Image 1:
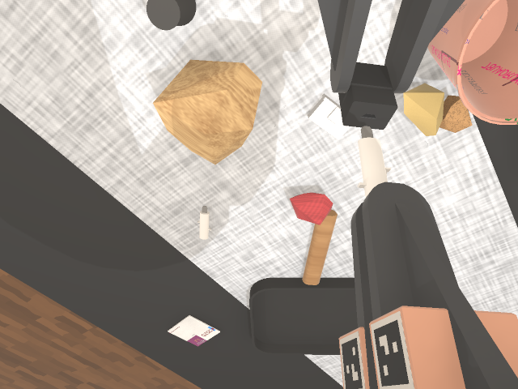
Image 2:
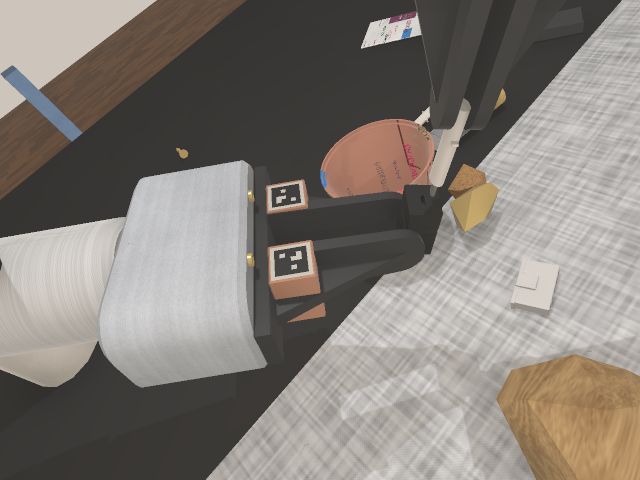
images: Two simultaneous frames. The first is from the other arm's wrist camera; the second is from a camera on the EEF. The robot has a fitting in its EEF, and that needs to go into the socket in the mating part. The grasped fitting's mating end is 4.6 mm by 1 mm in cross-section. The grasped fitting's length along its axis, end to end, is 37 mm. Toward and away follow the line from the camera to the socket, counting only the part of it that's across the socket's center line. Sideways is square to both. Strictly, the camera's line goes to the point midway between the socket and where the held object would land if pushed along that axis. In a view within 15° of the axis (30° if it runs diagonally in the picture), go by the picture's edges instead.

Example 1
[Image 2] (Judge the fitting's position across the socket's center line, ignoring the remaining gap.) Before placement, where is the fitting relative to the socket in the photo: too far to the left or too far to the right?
It's too far to the right.

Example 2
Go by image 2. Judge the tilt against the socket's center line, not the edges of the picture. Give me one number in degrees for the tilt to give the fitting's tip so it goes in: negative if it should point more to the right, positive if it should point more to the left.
-3°
